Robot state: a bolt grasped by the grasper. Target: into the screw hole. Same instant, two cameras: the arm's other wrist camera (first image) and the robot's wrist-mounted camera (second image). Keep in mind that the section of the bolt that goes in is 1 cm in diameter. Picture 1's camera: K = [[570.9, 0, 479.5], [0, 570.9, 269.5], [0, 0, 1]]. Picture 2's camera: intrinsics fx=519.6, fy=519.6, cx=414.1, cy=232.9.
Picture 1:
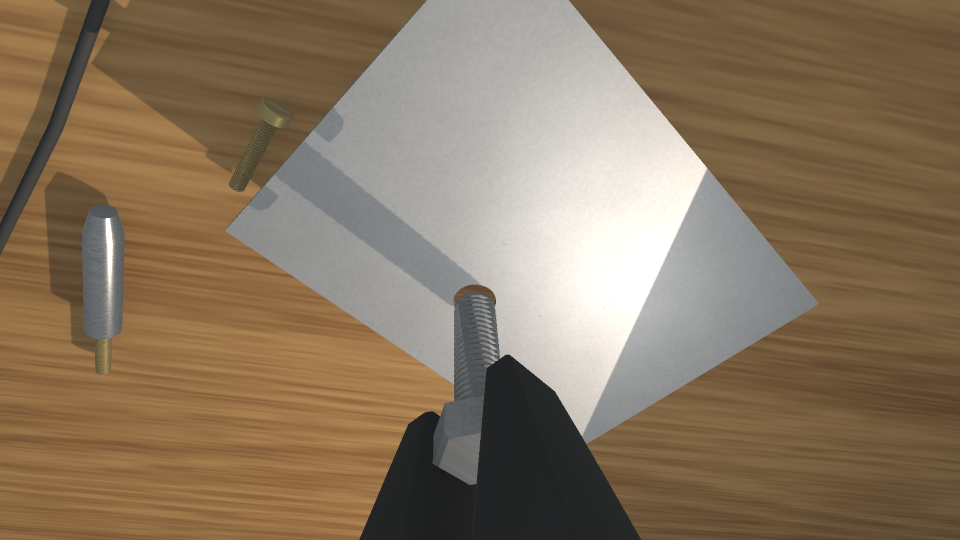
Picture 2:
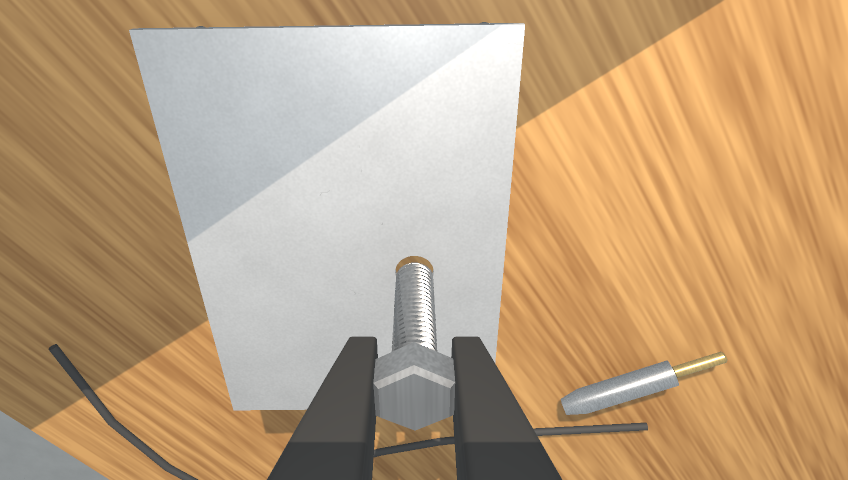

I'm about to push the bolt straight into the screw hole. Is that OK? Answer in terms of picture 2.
Yes. It's lined up and straight, so slide it straight in.
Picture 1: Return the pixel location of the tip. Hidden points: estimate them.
[474, 307]
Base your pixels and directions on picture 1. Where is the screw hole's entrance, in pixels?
[474, 301]
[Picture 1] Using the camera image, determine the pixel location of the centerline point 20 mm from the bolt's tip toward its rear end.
[477, 368]
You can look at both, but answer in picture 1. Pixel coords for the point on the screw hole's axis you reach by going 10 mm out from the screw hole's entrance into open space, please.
[475, 329]
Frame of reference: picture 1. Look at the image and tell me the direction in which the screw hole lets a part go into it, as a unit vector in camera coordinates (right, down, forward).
[-0.03, -0.57, 0.82]
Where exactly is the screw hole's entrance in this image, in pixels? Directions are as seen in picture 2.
[414, 271]
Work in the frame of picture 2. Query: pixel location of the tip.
[414, 277]
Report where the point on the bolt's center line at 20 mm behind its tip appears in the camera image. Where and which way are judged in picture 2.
[414, 327]
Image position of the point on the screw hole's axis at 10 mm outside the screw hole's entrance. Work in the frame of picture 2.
[414, 294]
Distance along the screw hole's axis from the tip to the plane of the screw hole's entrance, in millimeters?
2.4 mm
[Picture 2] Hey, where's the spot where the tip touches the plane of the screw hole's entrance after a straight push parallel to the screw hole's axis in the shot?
[414, 272]
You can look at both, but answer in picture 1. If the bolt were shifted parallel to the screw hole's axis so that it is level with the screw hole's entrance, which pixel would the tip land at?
[474, 301]
